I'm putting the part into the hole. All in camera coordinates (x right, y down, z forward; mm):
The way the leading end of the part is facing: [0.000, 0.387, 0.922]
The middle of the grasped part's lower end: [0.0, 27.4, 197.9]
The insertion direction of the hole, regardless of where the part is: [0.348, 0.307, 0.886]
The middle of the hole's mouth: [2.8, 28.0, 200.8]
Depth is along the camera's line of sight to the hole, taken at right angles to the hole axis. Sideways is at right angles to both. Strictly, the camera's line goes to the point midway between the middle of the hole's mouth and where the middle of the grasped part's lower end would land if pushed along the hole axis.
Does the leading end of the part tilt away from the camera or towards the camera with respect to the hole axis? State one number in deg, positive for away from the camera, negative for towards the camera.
+16
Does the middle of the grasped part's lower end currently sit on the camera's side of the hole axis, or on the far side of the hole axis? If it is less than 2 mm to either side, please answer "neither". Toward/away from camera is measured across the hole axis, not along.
neither
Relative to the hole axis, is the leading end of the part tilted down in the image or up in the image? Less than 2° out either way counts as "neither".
down
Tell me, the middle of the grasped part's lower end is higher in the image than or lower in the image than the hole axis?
lower
